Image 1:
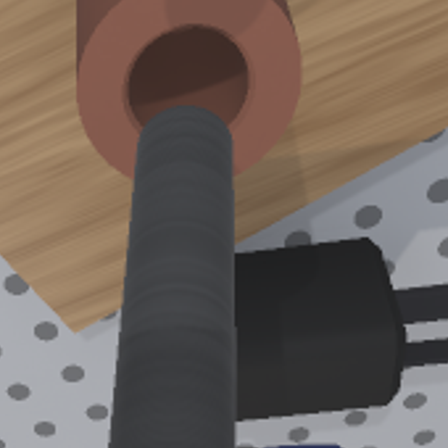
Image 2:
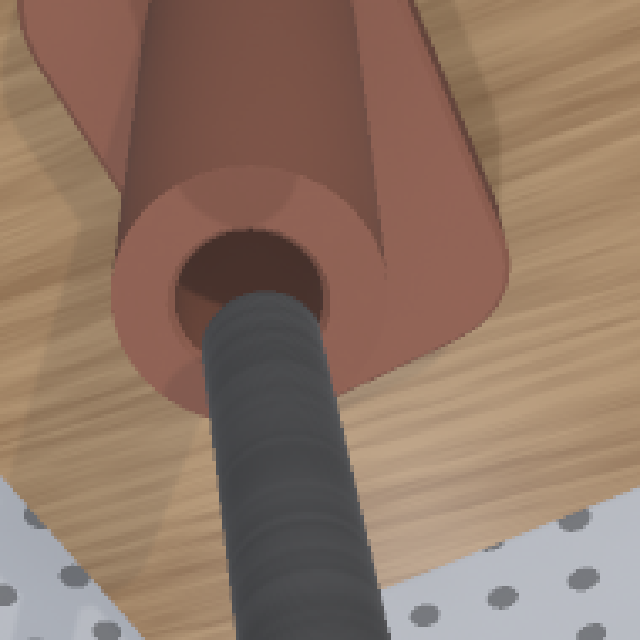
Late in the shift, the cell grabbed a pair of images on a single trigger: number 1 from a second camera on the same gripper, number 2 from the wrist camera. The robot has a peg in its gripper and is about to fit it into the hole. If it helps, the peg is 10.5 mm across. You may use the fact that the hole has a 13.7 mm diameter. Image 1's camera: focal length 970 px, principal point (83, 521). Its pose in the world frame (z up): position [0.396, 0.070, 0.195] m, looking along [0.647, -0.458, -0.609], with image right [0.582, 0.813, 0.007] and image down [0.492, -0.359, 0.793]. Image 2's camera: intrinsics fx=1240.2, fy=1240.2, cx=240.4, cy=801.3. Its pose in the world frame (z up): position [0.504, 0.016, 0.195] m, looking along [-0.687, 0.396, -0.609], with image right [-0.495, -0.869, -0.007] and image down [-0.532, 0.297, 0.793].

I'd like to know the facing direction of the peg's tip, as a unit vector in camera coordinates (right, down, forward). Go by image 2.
[-0.09, -0.79, 0.61]
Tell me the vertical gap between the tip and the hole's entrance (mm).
8.1 mm
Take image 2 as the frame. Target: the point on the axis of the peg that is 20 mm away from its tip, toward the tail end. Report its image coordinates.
(285, 486)
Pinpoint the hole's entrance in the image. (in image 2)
(249, 306)
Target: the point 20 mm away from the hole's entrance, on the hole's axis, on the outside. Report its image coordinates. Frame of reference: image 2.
(248, 440)
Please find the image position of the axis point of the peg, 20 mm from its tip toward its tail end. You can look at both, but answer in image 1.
(180, 261)
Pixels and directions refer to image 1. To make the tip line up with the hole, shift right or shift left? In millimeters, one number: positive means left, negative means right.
-1.2
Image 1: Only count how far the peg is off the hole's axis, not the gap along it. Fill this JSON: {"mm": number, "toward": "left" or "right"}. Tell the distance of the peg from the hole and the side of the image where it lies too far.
{"mm": 1.2, "toward": "left"}
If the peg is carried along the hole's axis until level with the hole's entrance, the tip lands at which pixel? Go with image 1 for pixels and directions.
(180, 105)
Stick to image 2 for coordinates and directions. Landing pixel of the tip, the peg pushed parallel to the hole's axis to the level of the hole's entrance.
(260, 290)
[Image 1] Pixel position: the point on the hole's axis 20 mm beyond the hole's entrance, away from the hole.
(203, 195)
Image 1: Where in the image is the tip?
(185, 144)
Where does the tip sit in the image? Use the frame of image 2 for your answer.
(260, 340)
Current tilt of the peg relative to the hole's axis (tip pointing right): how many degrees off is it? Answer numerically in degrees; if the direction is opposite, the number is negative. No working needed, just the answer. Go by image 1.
+5
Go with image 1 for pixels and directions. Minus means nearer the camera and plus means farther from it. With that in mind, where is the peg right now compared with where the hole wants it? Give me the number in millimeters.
+1.5 mm
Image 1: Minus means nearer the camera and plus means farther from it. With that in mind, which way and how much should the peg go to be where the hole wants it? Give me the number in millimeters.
-1.5 mm
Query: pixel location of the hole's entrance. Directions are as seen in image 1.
(188, 91)
